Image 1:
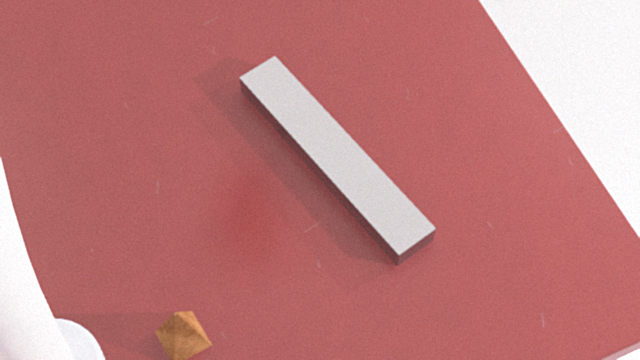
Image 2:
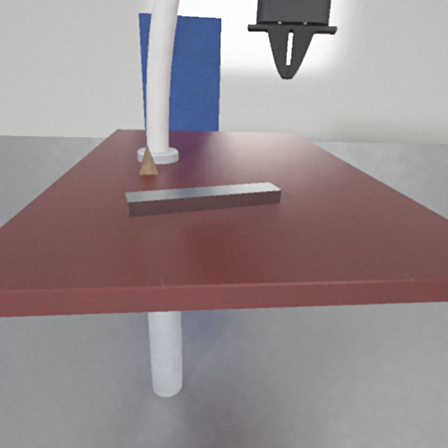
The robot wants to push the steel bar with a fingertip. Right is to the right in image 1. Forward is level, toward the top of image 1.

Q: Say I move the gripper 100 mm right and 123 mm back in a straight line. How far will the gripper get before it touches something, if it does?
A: All the way
